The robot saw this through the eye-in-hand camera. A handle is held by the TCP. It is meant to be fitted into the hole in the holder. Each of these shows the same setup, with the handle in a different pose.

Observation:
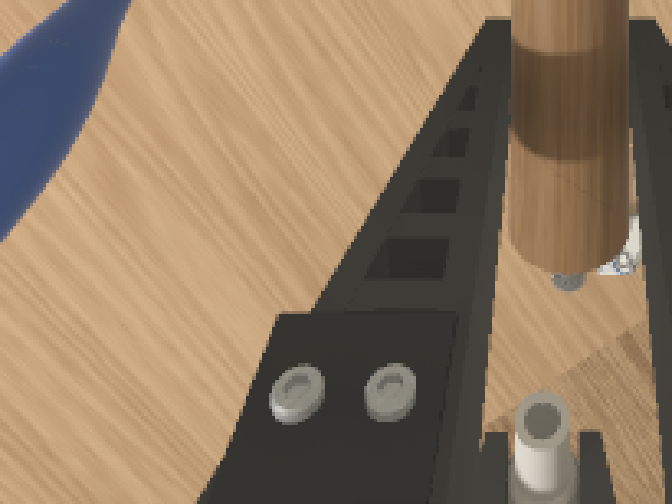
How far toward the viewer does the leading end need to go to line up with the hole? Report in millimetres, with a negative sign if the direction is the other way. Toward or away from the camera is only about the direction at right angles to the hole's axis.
+4.2
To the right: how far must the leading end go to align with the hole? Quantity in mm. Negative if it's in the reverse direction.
-4.9
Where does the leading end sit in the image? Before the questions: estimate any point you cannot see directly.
[568, 278]

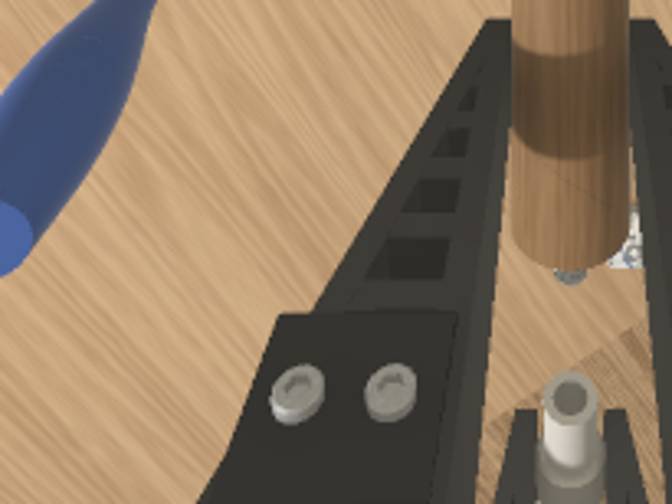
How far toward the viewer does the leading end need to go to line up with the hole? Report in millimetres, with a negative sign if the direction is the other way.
0.0
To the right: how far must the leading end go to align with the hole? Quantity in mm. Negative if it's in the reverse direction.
0.0
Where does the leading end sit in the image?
[570, 272]
